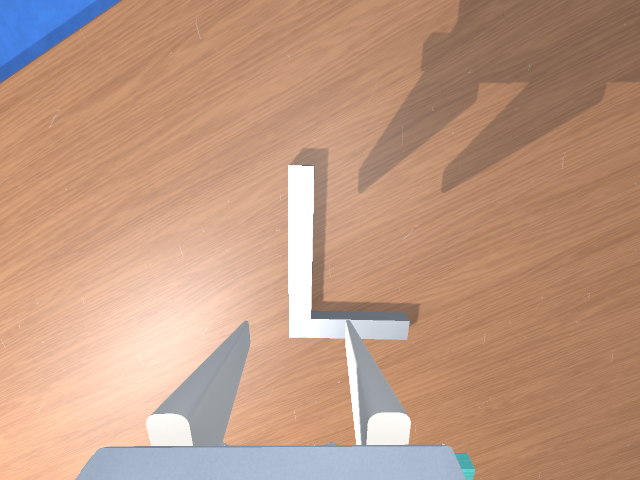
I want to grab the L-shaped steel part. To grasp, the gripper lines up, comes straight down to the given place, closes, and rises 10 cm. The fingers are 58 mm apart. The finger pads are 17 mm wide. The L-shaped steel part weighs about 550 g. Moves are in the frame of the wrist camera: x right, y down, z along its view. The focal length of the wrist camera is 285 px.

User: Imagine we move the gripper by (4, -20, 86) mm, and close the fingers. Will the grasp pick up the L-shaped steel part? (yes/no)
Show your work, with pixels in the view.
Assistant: Open fingertips: (276, 280) and (341, 279)
Their height above the table: 6 mm
Way in: clear.
The fingers overlap it by 9 mm from their tips.
Width at the pads: 19 mm
Once gripped, the pads press on it head-on.
Weight: about 550 g
Center of mass: (323, 283), 20 mm horizontally from the middle of where it's gripped
The pads can hold that.
Answer: yes

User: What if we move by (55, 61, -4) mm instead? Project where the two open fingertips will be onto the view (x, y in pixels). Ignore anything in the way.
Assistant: (341, 438) and (440, 437)

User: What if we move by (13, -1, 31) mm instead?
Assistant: (278, 316) and (359, 316)

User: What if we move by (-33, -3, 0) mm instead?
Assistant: (194, 328) and (290, 327)

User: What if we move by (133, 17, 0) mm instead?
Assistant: (470, 360) and (566, 359)
